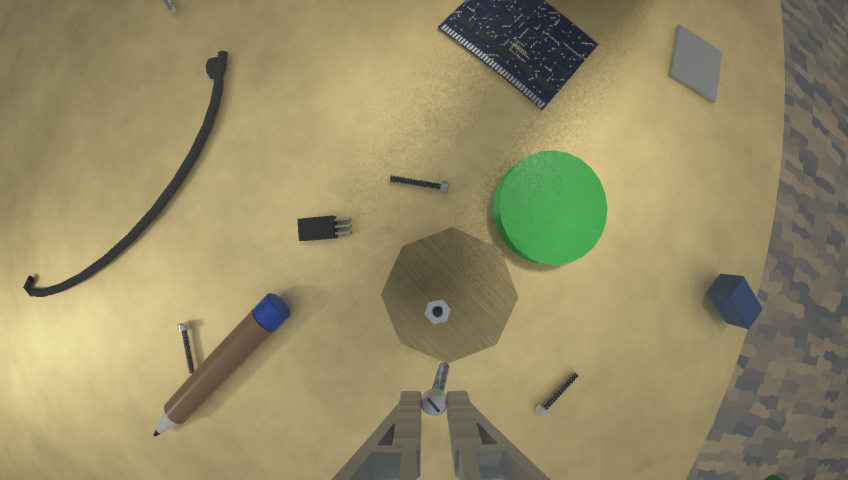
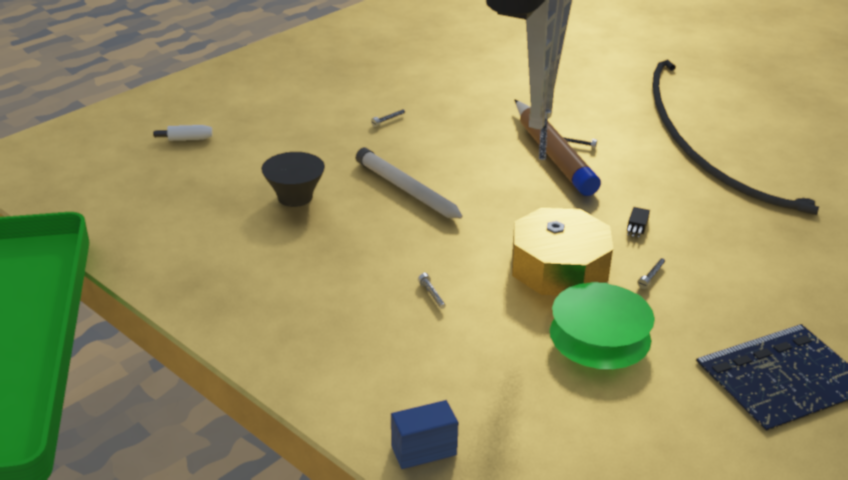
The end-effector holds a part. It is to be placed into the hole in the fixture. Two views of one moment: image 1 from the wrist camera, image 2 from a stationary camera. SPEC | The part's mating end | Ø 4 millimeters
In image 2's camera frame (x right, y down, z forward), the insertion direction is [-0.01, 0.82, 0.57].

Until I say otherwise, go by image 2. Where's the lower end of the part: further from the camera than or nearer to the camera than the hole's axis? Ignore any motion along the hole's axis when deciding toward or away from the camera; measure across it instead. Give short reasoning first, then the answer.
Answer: Leading end at (542,158), hole at (555,225)
Gap along the axis ≈ 44.6 mm
Pushed straight in, it lands at (536,221)
Its miss has a component of 2.3 px further from the camera
Scale that way ≈ 0.9 px/mm
Offset = 2.3 / 0.9 = 2.6 mm
Final answer: Further
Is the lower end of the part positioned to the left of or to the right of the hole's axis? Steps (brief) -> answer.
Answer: Leading end at (542,158), hole at (555,225)
Gap along the axis ≈ 44.6 mm
Pushed straight in, it lands at (536,221)
Its miss has a component of 19.6 px to the left
Scale that way ≈ 1.63 px/mm
Offset = 19.6 / 1.63 = 12.0 mm
Final answer: Left
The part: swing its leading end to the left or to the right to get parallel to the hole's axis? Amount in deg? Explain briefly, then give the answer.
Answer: Leading end at (542,158)
10 mm back along its center line: (543,143)
If it were straight, that would be at (543,144)
The difference has a component of 0.5 px to the left
At about 1.71 px/mm, that's 0.5 / 1.71 = 0.3 mm
Its back end leans asin(0.3 / 10) = 2° that way, so its leading end points to the right
Final answer: Left, 2°
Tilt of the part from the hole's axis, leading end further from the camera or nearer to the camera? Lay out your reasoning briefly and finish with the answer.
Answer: If it were straight, the part would be seen about 60° from end-on
It's seen about 69° from end-on
Its back end leans 69 - 60 = 9° further from the camera, so its leading end points nearer to the camera
Final answer: Nearer
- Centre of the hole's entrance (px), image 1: (437,311)
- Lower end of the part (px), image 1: (444,367)
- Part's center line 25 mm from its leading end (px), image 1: (435,397)
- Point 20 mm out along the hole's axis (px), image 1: (439,320)
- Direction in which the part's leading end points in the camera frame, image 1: [0.15, -0.08, 0.99]
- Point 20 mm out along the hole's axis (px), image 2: (558,198)
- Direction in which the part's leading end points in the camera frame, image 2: [-0.01, 0.90, 0.43]
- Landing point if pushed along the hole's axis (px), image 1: (439,337)
